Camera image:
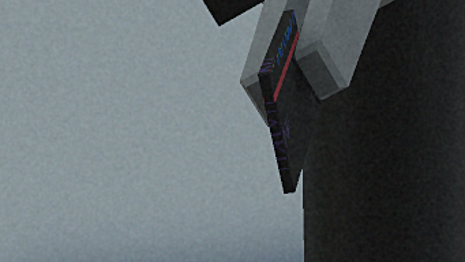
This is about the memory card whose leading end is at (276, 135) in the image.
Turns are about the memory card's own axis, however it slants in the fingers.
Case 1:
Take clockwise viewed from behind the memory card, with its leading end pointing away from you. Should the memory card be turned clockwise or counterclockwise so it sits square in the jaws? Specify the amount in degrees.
Clockwise, 18.9°

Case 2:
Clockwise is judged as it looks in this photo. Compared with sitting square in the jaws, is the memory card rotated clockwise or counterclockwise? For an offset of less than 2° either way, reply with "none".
Clockwise

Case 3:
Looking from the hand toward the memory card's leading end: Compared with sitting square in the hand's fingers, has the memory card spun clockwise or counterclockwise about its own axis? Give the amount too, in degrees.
Counterclockwise, 18.9°
